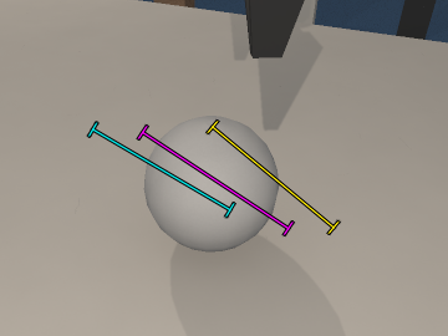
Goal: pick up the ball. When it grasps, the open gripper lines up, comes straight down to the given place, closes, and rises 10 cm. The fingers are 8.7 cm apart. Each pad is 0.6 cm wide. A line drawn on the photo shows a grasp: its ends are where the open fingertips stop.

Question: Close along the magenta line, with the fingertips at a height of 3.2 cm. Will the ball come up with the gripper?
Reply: Yes.
